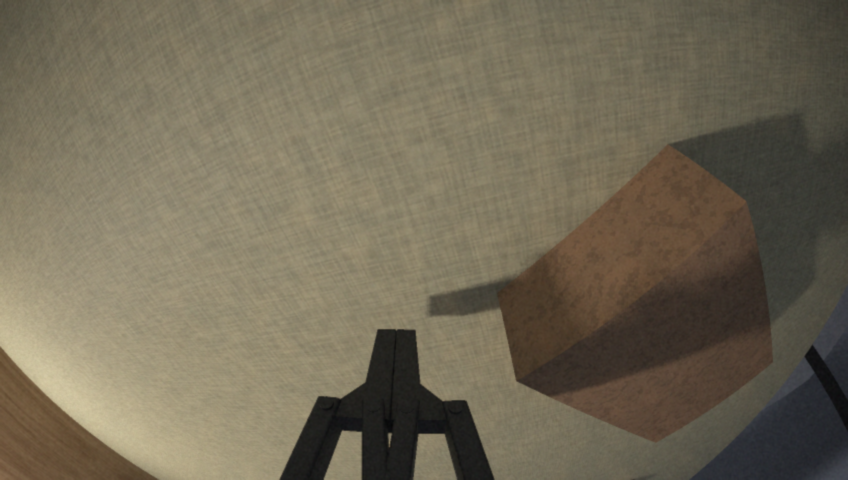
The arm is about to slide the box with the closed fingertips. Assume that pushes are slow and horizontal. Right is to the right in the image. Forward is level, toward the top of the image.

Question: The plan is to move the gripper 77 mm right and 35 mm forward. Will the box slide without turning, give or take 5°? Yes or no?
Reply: No

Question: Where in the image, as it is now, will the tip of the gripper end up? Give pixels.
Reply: [610, 266]

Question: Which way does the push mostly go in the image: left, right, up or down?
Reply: right

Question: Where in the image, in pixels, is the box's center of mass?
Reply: [672, 339]
